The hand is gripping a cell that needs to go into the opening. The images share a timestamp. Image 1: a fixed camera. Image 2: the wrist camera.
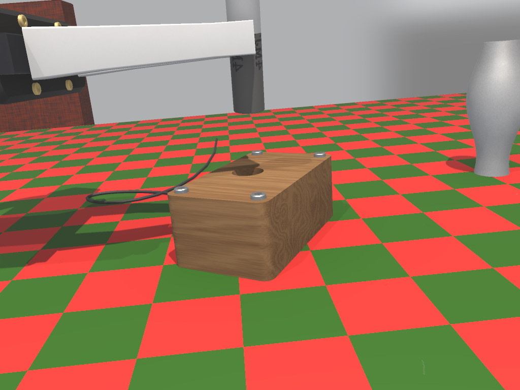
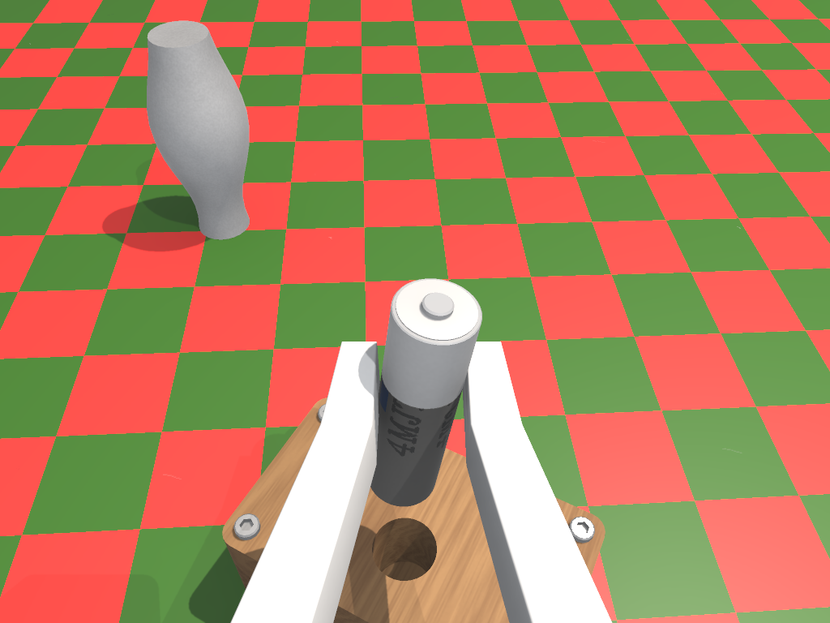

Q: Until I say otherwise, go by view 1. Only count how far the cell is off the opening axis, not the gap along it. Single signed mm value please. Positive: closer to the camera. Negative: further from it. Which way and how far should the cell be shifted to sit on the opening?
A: 0.7

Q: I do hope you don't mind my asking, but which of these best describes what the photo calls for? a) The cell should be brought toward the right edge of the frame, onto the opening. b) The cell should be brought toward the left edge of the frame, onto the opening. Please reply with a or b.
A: b

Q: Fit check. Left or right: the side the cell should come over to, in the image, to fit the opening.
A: Left

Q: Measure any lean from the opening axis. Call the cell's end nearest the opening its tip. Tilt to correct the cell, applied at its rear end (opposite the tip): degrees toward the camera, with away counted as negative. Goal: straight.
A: -6°

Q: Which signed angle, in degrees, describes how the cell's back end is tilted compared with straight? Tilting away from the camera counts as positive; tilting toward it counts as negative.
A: -6°
